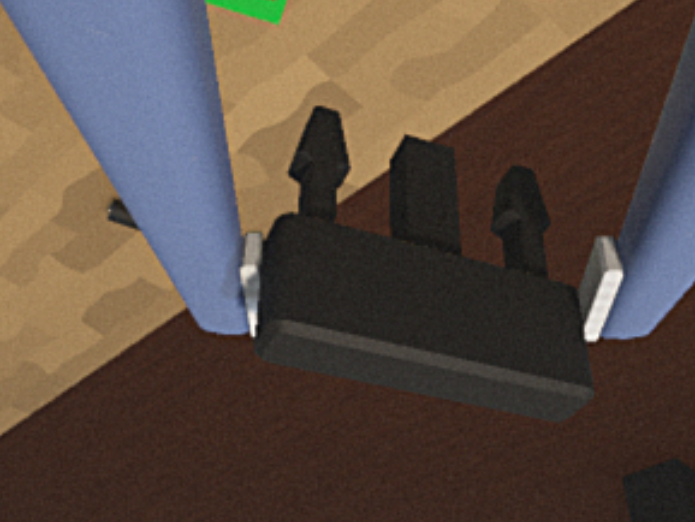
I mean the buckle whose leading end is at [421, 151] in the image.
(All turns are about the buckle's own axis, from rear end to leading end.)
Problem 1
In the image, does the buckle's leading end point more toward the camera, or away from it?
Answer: Away
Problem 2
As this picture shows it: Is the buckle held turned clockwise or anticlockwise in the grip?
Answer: Clockwise
